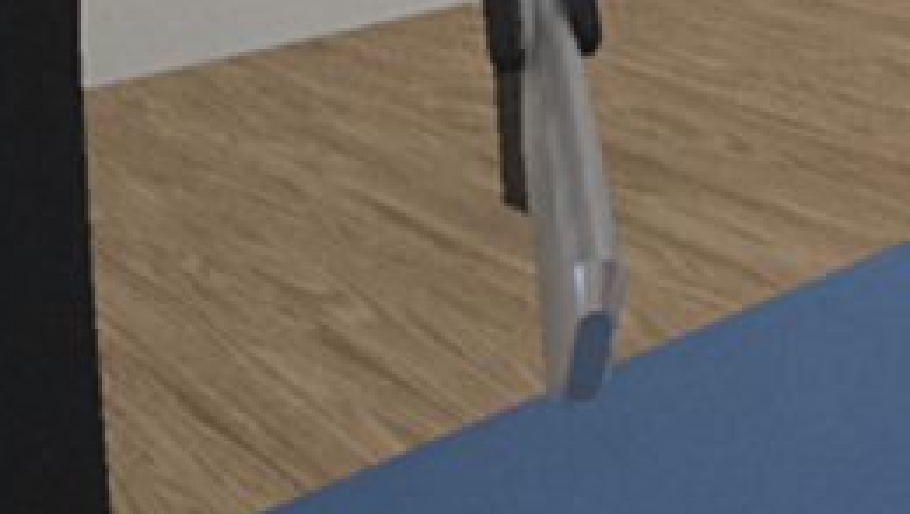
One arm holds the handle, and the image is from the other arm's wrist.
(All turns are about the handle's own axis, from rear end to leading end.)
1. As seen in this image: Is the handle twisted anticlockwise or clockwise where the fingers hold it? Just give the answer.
Clockwise

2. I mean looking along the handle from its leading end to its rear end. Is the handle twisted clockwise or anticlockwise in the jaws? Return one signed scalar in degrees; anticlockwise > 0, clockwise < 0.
-18

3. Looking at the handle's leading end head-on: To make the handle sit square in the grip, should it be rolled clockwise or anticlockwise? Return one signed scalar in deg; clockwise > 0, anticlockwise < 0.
-18
